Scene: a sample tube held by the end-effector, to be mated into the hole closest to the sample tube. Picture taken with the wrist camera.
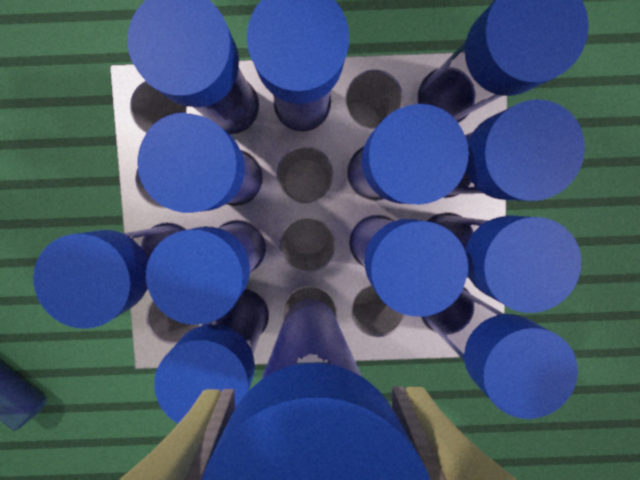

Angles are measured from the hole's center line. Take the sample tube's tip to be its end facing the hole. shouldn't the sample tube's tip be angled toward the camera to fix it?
yes

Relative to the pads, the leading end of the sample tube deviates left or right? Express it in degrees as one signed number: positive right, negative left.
0

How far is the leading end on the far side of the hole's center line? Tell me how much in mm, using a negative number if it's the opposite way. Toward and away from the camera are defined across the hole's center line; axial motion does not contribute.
1.1

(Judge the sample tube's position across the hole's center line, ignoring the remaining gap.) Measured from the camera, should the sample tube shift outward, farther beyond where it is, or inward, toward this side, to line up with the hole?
Inward

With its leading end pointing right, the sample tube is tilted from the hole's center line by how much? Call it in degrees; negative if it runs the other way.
0

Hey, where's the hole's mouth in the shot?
(310, 313)

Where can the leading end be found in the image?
(310, 325)

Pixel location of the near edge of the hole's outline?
(309, 287)

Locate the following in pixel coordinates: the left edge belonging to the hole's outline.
(284, 313)

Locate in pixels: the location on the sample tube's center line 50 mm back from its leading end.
(310, 354)

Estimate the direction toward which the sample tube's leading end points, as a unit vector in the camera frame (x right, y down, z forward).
[0.00, 0.06, 1.00]

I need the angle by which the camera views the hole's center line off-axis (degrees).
17°

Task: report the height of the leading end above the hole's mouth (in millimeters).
14.8 mm

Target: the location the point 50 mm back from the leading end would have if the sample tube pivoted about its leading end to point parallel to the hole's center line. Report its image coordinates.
(310, 378)

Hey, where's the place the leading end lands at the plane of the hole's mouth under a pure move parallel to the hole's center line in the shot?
(309, 315)

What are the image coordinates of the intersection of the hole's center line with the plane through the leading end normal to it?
(310, 323)

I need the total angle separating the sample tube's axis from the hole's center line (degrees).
9°
